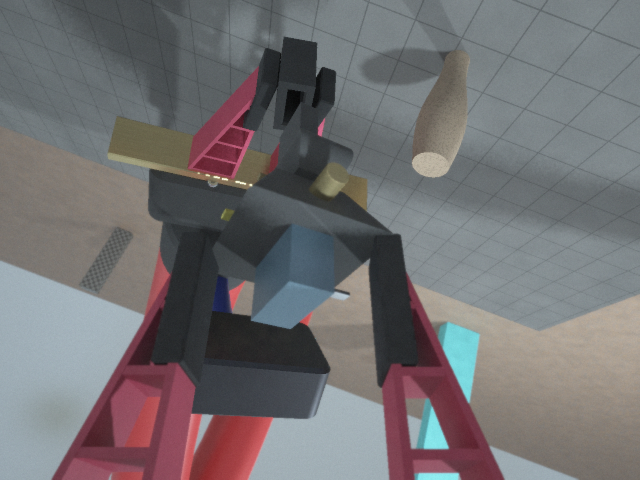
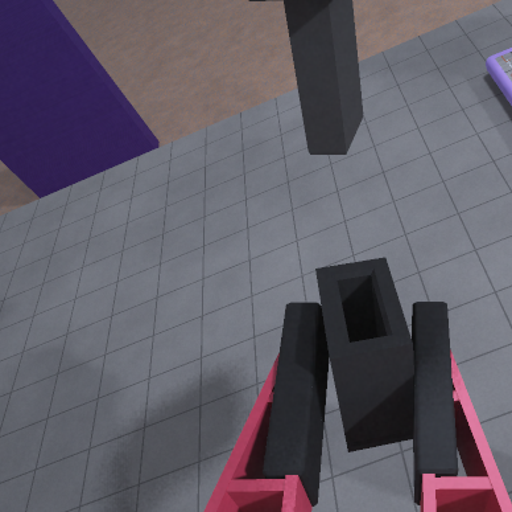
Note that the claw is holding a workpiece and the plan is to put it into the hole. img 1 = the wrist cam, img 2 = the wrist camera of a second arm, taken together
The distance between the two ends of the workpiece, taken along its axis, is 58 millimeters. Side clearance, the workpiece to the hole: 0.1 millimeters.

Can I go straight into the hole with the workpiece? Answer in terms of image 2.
No. Swing the workpiece's back end 4 degrees toward the camera, pivoting on its leading end. Turn it 18 degrees counterclockwise, as seen from its back end. Move the workpiece 13.7 mm toward the camera. Then push it straight in.

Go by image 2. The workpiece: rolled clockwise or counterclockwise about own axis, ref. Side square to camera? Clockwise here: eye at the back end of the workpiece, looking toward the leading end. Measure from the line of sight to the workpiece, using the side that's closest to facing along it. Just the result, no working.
Clockwise

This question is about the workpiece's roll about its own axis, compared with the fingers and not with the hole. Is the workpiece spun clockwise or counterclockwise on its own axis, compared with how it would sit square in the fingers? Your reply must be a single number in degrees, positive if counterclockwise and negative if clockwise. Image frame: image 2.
-28

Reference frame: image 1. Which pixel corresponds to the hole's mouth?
(293, 109)

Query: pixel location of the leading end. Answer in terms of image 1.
(298, 122)

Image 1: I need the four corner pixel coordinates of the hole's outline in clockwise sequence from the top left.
(287, 90), (304, 93), (298, 125), (282, 123)

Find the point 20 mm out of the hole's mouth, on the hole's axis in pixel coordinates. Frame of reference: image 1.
(289, 153)

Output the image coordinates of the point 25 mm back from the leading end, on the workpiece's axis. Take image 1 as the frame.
(295, 188)

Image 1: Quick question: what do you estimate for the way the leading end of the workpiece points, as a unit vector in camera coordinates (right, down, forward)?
[0.01, -0.83, 0.56]

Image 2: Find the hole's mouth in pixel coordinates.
(360, 303)

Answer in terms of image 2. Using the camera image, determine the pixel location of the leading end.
(338, 135)

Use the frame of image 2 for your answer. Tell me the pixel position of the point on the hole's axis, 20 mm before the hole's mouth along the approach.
(345, 185)

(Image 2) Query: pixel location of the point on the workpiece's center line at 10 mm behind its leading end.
(328, 61)

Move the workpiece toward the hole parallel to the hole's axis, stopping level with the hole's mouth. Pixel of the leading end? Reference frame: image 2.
(352, 250)

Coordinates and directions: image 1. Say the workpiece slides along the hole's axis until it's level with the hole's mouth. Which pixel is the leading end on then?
(301, 75)

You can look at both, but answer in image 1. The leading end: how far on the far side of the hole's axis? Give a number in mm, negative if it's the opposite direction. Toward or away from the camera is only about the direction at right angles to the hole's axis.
-13.5

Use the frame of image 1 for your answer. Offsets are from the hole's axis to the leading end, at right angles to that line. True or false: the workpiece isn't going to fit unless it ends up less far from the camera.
False
